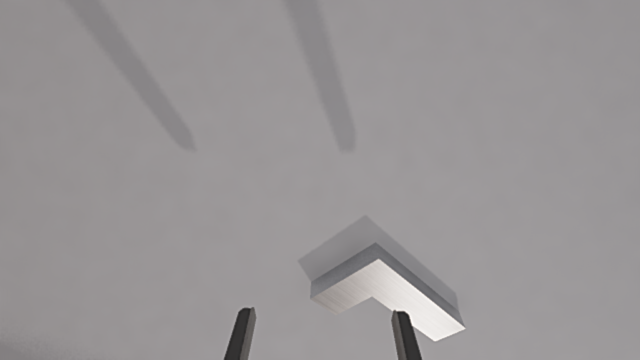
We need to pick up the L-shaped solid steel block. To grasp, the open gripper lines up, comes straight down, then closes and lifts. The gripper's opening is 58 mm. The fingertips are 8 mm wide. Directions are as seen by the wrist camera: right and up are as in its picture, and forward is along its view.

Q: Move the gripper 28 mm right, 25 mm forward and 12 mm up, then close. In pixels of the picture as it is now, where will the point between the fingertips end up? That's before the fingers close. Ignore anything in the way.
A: [378, 267]

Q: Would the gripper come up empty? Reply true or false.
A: true

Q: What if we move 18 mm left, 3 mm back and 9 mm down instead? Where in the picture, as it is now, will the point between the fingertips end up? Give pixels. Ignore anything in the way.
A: [280, 339]

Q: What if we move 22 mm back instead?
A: [324, 340]

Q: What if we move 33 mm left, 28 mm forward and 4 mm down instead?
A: [259, 297]

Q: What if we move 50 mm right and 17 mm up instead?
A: [441, 273]

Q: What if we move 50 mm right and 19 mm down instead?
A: [440, 359]
